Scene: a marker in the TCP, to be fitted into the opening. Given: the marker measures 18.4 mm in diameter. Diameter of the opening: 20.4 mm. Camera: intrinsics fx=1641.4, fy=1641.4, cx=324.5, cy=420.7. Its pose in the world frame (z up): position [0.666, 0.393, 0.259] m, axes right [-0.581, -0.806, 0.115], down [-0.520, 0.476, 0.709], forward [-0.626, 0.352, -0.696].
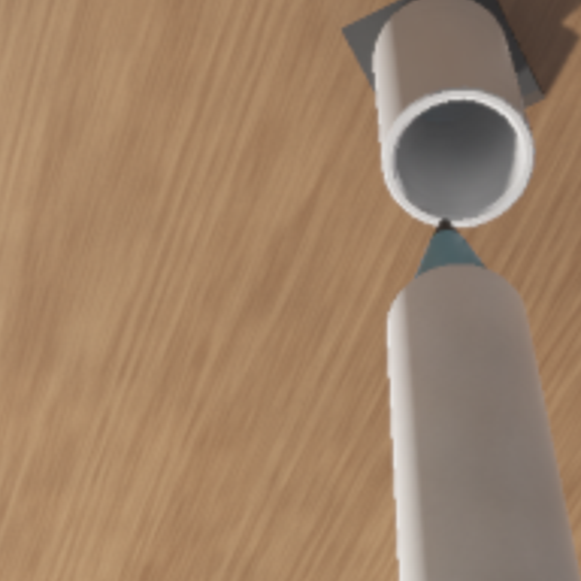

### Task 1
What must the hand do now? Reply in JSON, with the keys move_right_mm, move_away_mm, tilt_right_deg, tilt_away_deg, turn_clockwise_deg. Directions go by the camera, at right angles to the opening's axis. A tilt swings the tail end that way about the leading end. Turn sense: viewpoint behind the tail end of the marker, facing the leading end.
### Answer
{"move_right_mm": 3.8, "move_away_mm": 2.7, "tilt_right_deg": 1, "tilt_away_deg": 2, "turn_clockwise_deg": 0}
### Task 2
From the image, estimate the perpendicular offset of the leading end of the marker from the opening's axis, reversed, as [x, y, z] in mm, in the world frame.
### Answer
[-4.0, -2.3, 0.9]
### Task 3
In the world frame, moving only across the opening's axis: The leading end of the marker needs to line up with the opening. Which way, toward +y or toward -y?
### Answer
-y
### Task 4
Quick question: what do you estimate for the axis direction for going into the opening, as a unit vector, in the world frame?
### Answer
[-0.23, 0.04, -0.97]
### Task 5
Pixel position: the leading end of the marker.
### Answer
(444, 224)
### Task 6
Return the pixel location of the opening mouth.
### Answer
(458, 159)
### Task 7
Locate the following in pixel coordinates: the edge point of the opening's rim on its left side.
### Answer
(396, 171)
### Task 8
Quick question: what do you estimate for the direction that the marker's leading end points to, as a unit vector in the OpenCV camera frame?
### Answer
[0.01, -0.53, 0.85]
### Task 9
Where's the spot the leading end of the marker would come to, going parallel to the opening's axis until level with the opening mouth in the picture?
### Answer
(433, 149)
